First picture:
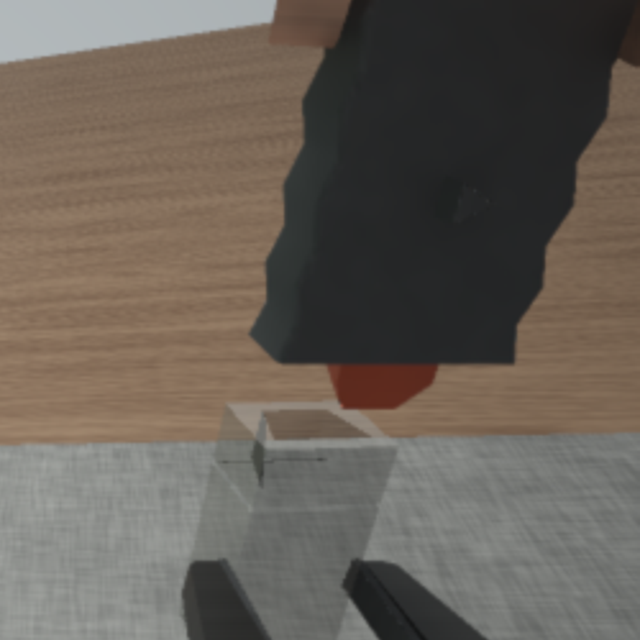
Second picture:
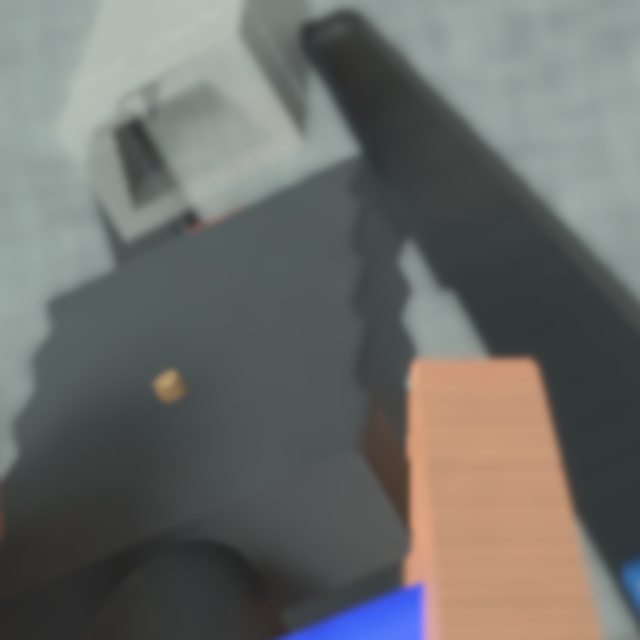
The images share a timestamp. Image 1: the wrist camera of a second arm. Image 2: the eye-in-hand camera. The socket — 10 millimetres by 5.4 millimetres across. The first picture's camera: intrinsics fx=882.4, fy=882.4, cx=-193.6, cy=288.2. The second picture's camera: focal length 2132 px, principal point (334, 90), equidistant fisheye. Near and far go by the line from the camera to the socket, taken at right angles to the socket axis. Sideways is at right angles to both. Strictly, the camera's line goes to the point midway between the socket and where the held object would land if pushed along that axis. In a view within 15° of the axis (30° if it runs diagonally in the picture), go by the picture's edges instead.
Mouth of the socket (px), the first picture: (308, 424)
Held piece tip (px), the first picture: (360, 402)
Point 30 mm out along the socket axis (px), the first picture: (389, 127)
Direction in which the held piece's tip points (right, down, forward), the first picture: [0.00, 0.91, 0.41]
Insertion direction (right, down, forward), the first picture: [0.00, 0.91, 0.41]
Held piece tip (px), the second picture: (229, 232)
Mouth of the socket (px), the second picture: (180, 140)
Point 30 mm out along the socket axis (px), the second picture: (137, 366)
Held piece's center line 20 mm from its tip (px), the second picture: (211, 390)
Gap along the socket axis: 5.4 mm
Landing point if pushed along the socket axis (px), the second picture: (233, 197)
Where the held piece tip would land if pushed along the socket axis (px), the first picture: (346, 451)

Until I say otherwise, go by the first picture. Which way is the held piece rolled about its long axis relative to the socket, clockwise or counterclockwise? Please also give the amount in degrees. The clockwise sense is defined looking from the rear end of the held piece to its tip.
2 degrees clockwise

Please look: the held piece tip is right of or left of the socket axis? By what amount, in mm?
3.6 mm right

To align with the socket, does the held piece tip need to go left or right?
Left

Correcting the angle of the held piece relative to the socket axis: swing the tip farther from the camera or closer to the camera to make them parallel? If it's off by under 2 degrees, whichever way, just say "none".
none

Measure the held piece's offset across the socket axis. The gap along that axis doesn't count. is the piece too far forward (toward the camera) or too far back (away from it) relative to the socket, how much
too far forward, 3.3 mm

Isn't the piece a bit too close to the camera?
Yes

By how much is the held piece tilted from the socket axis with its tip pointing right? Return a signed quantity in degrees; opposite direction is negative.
0
